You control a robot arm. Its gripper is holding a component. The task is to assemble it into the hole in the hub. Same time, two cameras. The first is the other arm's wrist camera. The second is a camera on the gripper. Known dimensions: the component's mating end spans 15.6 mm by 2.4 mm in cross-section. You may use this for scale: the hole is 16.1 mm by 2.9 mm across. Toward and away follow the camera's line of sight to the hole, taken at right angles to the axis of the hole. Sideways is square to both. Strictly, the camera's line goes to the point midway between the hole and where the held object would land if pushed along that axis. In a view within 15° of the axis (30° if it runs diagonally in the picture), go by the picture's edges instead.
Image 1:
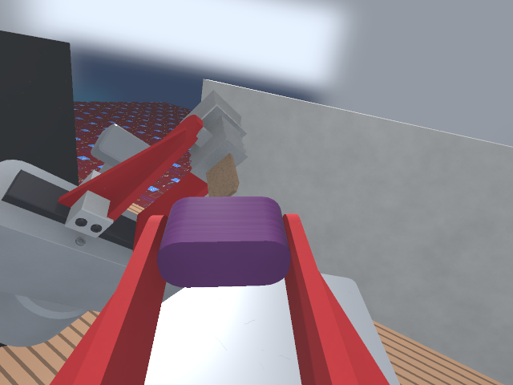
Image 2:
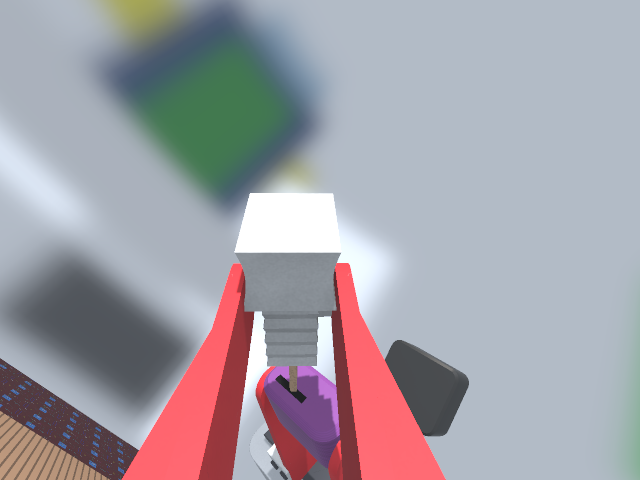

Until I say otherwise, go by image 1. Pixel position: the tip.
(225, 198)
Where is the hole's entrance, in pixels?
(242, 220)
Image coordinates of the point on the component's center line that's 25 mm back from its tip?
(218, 162)
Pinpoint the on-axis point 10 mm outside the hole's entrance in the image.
(241, 204)
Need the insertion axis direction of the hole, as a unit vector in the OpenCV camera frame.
[0.06, 0.57, -0.82]
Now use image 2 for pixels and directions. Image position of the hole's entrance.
(290, 388)
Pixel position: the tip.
(294, 376)
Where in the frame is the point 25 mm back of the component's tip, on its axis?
(292, 328)
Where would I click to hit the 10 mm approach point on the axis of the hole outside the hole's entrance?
(284, 373)
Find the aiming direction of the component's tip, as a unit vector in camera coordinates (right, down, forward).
[-0.03, 0.82, 0.58]
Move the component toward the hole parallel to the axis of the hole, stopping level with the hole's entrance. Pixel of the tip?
(302, 397)
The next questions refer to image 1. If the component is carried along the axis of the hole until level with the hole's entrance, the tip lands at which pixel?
(224, 219)
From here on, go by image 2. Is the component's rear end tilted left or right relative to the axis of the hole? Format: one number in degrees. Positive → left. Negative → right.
-12
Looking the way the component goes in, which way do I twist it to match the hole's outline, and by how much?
Counterclockwise, 43°
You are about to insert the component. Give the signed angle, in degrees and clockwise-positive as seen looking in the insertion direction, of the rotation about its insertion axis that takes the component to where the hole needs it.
-43°
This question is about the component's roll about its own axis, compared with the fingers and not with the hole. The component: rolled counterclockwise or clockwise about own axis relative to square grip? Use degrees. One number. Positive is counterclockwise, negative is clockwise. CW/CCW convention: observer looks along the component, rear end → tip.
0
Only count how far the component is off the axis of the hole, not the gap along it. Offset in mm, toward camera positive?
6 mm
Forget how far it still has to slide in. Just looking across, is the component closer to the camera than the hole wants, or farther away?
closer
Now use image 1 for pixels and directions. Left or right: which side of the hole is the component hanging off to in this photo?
left
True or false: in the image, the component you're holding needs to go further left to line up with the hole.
False
